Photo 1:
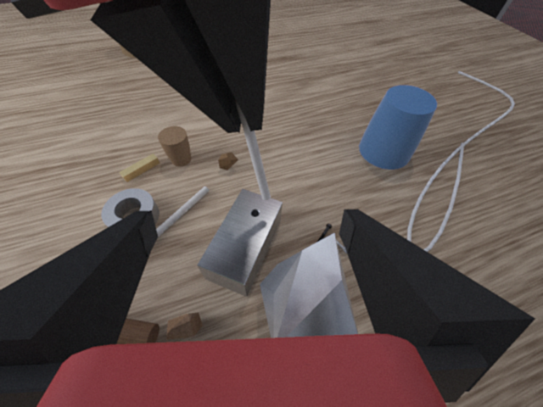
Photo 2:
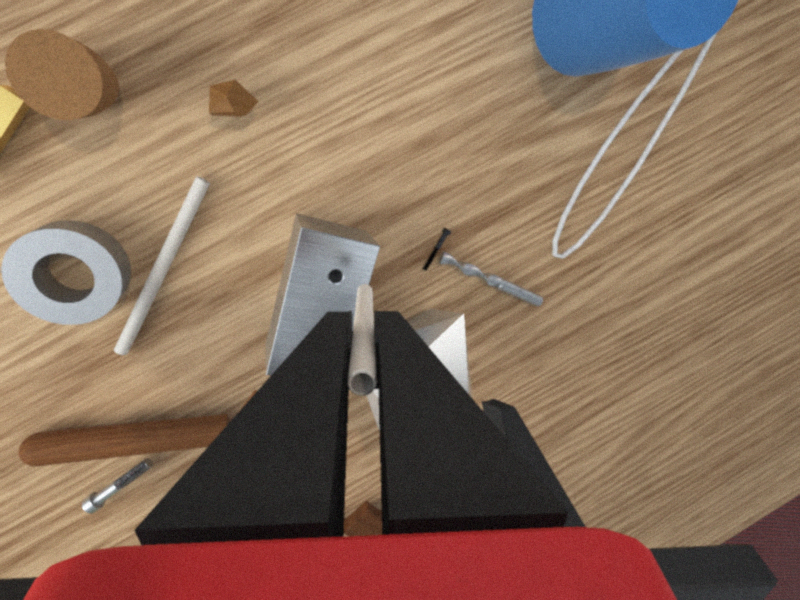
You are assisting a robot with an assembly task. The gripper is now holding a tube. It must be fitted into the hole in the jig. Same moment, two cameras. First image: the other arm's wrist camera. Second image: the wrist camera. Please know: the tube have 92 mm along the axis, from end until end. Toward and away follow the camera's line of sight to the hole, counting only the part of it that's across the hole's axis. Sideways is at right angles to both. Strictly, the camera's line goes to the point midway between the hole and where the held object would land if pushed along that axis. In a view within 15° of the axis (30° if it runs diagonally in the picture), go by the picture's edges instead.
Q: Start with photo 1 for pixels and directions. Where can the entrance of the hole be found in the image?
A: (255, 213)
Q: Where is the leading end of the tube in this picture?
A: (266, 197)
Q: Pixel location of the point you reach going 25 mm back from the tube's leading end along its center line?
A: (259, 169)
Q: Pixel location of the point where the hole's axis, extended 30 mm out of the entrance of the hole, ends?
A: (253, 189)
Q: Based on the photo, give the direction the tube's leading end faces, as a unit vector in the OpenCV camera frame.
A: [0.17, 0.69, 0.70]
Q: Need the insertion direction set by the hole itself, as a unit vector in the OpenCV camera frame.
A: [-0.02, 0.56, 0.83]
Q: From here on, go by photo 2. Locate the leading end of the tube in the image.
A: (364, 291)
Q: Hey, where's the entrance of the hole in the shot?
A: (335, 276)
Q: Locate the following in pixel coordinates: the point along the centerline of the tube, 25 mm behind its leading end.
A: (364, 306)
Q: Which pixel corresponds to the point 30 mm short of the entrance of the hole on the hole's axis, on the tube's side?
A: (347, 301)
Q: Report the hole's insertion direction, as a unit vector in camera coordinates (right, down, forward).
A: [-0.28, -0.37, 0.89]
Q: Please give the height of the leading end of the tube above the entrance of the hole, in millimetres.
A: 21.6 mm
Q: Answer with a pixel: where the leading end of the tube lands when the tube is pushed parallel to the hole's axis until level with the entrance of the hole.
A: (354, 274)
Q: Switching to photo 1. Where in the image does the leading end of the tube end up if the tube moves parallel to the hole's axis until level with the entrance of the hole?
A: (266, 213)
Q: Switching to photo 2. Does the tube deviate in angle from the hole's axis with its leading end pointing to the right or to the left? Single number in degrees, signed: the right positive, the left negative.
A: 7
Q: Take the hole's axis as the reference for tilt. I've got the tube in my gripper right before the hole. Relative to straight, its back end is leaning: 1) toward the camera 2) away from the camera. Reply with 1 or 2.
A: 1
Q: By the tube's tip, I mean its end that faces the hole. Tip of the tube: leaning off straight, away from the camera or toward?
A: Away
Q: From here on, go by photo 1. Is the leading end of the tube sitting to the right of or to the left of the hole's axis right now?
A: Right
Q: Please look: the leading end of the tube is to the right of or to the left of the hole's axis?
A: Right
